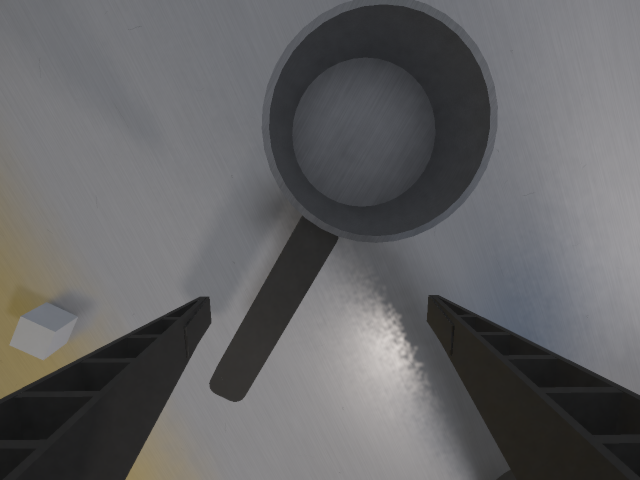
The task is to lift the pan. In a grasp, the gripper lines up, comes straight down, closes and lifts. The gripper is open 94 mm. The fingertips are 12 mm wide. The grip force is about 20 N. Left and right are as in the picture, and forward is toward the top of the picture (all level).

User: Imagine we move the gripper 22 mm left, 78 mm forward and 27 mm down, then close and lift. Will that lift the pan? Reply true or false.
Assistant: false

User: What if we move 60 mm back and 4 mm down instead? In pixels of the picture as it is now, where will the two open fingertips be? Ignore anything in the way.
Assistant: (221, 423) and (416, 421)

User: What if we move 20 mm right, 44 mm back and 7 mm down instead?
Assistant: (262, 389) and (458, 388)

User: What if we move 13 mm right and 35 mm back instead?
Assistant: (243, 381) and (449, 380)

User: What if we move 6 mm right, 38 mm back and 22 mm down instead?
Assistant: (239, 360) and (421, 358)
